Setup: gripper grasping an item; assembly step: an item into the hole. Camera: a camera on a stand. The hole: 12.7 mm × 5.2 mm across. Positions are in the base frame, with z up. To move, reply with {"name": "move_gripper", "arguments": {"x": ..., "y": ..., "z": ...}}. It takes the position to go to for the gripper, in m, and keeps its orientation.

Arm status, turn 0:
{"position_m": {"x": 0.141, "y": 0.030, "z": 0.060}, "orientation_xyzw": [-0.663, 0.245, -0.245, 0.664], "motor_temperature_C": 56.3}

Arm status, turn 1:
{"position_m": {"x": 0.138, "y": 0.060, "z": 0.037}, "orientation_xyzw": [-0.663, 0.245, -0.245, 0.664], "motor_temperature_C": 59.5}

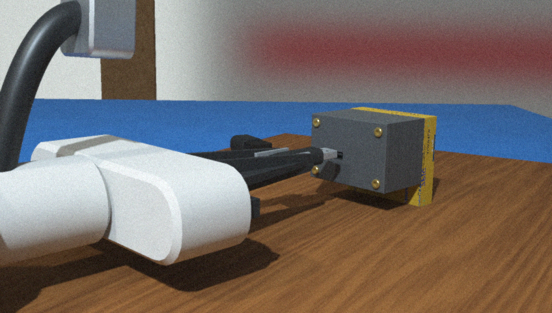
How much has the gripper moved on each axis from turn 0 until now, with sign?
{"x": -0.003, "y": 0.030, "z": -0.023}

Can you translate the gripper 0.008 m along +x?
{"name": "move_gripper", "arguments": {"x": 0.146, "y": 0.060, "z": 0.037}}
